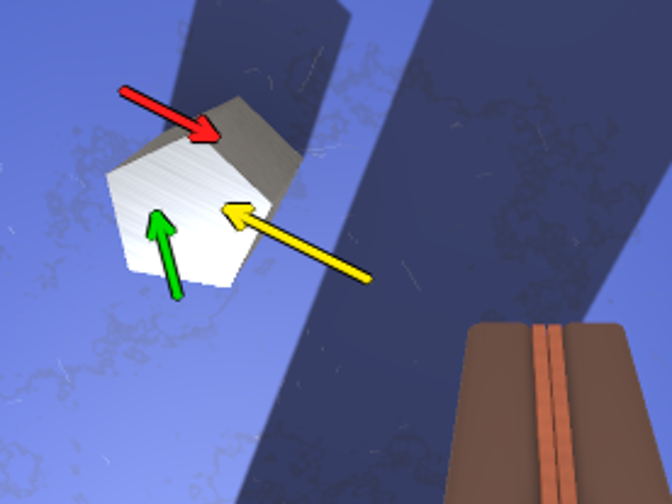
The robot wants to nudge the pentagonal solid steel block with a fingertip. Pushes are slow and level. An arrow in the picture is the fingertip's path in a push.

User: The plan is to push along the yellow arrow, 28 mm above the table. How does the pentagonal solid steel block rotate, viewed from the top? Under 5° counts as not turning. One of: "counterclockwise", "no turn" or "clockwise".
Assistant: no turn
